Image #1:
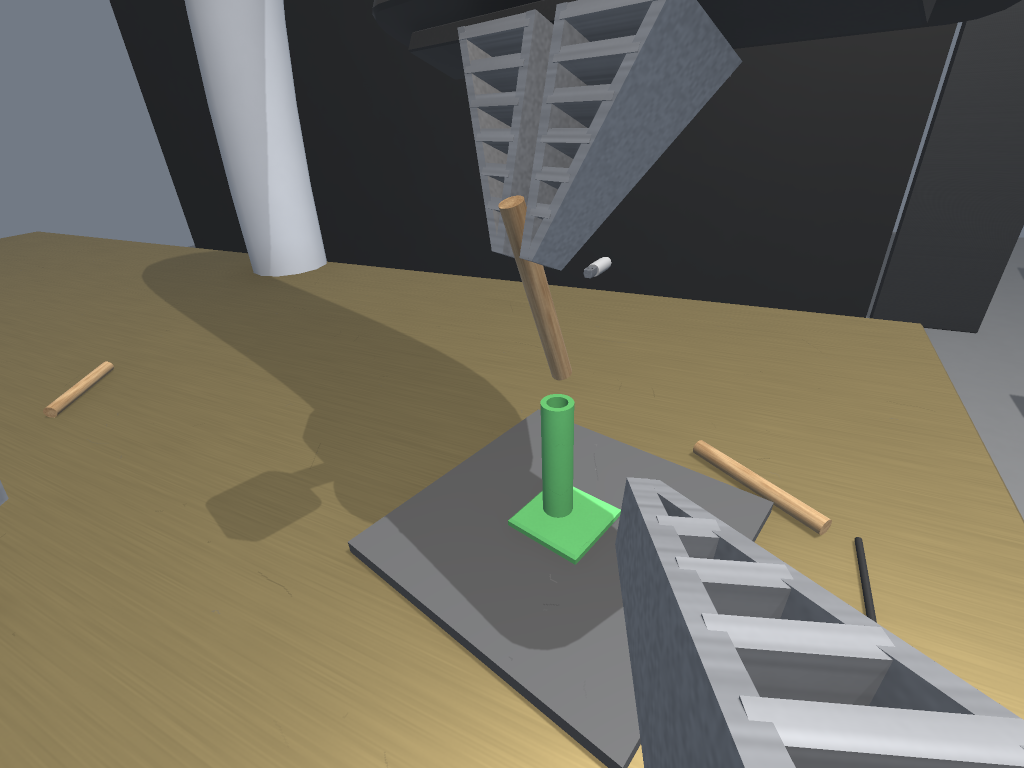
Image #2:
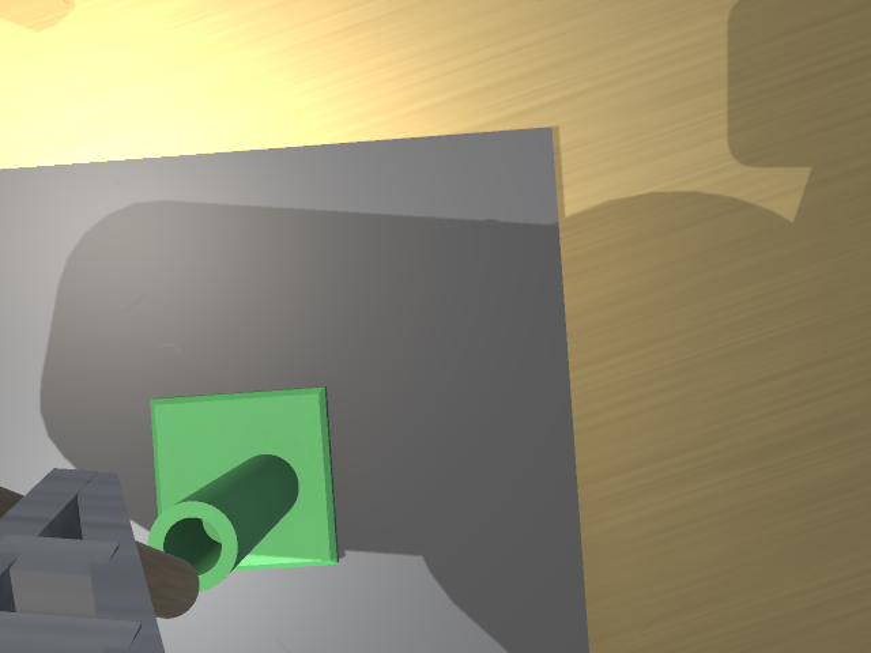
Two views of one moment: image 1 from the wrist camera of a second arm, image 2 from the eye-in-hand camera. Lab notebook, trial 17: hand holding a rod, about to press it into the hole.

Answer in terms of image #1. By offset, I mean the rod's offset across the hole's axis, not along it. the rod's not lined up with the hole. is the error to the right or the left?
to the right
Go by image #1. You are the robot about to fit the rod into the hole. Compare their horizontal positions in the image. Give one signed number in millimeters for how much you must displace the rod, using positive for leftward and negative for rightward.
+1.5 mm
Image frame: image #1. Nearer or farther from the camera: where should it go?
nearer
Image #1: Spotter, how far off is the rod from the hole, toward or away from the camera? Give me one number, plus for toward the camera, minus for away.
-1.9 mm
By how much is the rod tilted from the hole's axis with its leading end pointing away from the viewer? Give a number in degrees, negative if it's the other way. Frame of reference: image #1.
+14
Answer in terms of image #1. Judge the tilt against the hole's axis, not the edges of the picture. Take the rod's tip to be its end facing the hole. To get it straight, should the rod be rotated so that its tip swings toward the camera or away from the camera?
Toward the camera
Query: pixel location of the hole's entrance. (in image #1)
(557, 402)
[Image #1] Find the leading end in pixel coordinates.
(561, 373)
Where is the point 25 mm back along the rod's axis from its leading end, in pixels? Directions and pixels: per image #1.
(543, 309)
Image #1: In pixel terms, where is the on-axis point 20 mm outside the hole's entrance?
(557, 346)
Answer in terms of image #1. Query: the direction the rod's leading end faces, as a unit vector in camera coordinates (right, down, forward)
[0.28, 0.71, 0.64]
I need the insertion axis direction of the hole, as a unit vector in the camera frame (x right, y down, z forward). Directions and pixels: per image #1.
[0.05, 0.87, 0.48]
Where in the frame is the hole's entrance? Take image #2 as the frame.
(192, 546)
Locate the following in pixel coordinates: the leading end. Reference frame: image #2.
(169, 587)
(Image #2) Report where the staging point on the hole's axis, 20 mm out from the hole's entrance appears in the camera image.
(138, 590)
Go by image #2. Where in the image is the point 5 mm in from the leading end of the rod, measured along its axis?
(157, 584)
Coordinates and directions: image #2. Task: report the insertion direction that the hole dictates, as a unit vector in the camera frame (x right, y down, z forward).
[0.03, 0.00, 1.00]
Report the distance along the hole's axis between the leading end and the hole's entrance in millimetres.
9.7 mm
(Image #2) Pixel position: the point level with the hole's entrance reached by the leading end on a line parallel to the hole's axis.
(193, 566)
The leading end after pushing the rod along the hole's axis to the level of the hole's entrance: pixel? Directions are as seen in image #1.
(561, 399)
